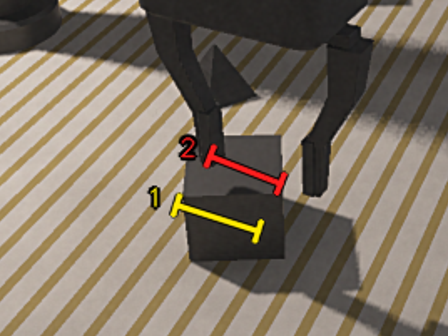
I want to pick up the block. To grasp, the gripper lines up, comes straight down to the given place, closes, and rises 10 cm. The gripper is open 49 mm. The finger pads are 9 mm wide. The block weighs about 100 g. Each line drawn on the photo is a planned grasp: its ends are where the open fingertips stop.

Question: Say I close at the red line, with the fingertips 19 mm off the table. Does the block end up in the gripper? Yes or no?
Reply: No
